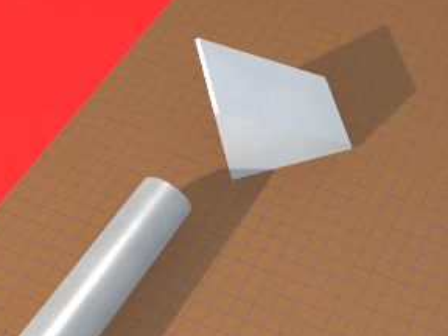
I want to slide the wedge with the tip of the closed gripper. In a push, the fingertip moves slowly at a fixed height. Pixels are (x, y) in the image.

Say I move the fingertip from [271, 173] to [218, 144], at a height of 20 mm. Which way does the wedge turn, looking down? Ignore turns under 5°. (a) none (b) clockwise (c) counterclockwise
b
